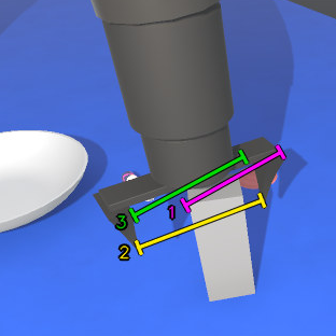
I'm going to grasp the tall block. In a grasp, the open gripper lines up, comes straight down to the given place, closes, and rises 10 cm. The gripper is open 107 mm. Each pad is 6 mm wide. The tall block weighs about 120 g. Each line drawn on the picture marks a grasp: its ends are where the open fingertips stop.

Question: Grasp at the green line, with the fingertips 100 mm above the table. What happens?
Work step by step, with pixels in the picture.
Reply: Open fingertips: (133, 215) and (243, 156)
Way in: clear.
The fingers overlap it by 4 mm from their tips.
They meet a corner or a slope.
That's too steep for friction to hold.
Answer: It slips out of the fingers as they lift.
